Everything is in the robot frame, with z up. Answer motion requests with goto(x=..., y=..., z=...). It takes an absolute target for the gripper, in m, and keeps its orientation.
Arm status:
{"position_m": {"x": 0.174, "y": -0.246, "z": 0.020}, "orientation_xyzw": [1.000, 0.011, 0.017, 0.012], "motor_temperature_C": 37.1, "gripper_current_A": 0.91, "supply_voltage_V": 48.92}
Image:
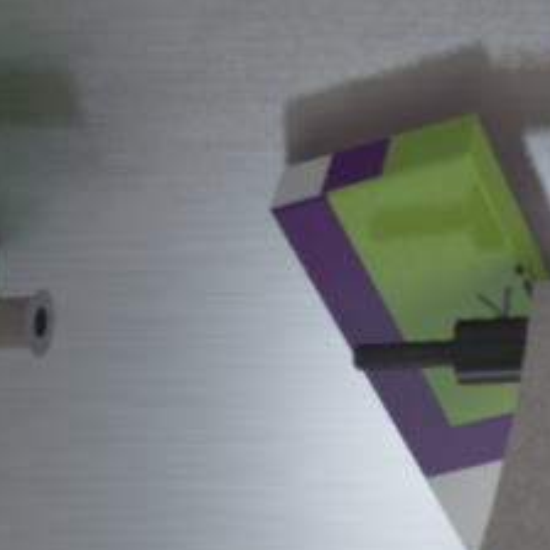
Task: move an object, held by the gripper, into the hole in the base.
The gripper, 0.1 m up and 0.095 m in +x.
goto(x=0.269, y=-0.246, z=0.120)
